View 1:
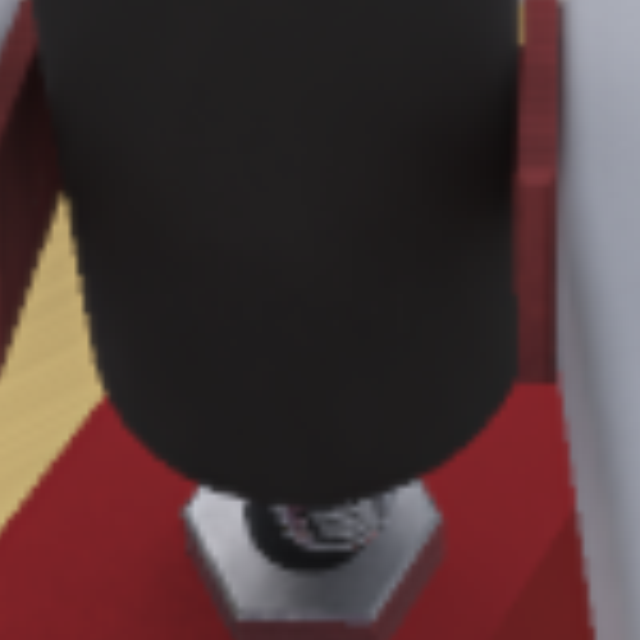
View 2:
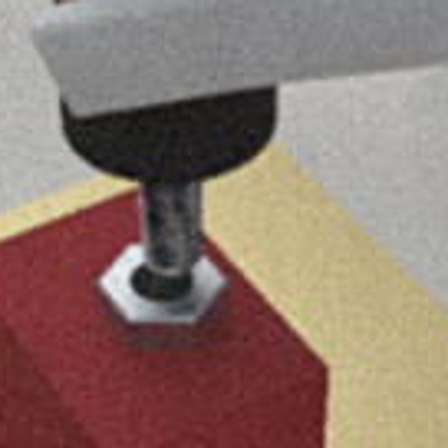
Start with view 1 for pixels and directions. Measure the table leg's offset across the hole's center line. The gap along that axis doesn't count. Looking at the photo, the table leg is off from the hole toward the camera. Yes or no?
Yes
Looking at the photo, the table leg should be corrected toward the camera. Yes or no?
No
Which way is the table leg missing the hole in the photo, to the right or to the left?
It's missing it to the right.
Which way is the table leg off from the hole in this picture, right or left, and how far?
Right, 1.5 mm
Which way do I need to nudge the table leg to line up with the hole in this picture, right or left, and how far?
Left, 1.5 mm
